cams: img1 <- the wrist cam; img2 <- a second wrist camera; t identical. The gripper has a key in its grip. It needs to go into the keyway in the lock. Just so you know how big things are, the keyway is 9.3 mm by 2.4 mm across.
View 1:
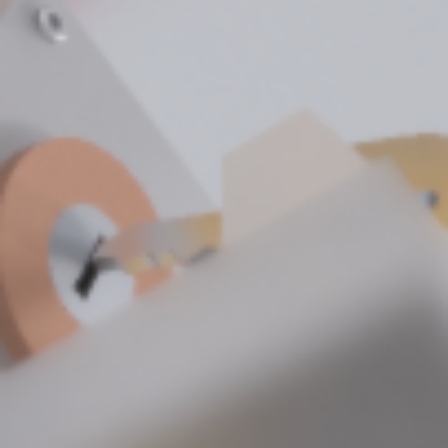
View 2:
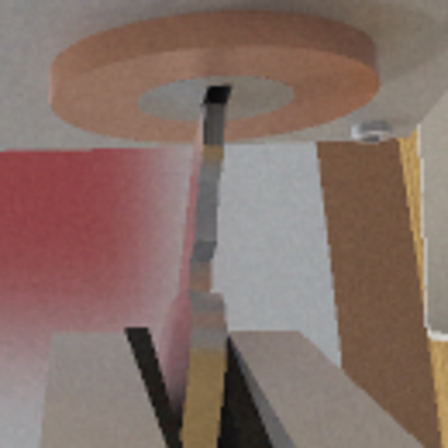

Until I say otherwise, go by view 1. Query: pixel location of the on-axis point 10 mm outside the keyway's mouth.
[160, 248]

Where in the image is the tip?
[99, 258]

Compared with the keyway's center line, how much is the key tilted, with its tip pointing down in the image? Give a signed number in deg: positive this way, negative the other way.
-6

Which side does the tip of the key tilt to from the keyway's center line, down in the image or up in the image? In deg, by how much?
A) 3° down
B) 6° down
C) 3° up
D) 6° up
D

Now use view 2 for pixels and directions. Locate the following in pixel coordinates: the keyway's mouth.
[215, 99]

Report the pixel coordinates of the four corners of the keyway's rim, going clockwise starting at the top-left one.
[208, 85], [233, 84], [223, 112], [199, 113]

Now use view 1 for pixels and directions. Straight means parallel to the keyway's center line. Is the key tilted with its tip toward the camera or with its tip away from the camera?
It's tilted 5° with its tip toward the camera.

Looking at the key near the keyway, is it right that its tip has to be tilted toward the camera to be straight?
No

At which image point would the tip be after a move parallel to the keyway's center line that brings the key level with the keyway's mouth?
[97, 258]

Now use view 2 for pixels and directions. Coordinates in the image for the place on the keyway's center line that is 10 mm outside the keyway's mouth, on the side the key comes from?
[221, 203]

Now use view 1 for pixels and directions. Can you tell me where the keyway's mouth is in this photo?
[92, 267]

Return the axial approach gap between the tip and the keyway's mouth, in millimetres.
0 mm

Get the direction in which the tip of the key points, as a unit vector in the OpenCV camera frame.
[-0.79, 0.14, 0.60]

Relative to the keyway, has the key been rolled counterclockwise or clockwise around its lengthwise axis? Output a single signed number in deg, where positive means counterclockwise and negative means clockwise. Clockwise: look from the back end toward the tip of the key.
-4

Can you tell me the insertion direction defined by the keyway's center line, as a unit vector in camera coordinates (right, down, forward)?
[-0.71, 0.24, 0.67]

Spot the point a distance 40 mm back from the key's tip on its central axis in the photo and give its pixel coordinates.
[433, 213]

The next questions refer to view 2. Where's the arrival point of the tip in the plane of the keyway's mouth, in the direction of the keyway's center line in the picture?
[213, 104]

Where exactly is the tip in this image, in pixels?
[213, 107]
